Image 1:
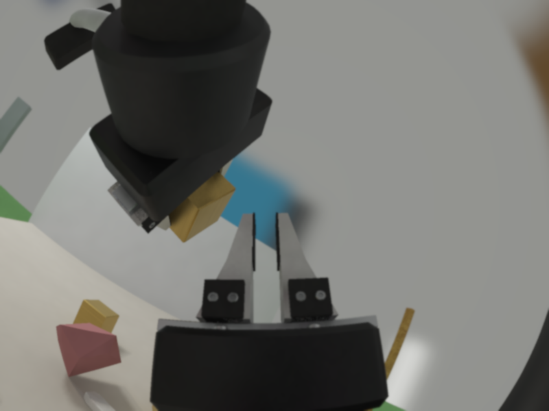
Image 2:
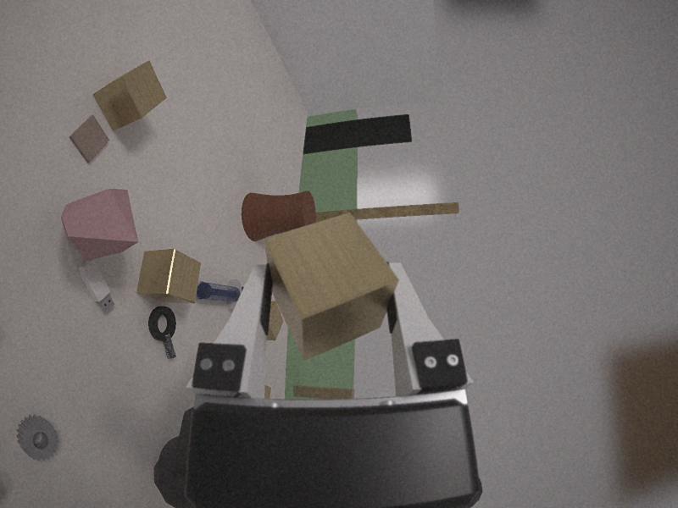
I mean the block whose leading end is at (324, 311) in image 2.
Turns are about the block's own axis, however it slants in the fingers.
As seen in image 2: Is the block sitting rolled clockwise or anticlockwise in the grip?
Anticlockwise
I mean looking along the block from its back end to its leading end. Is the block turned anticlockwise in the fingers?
Yes
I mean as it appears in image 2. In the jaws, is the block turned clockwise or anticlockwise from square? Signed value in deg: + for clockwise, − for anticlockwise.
-25
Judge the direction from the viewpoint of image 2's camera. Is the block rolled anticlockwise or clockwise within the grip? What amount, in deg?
Anticlockwise, 25 deg
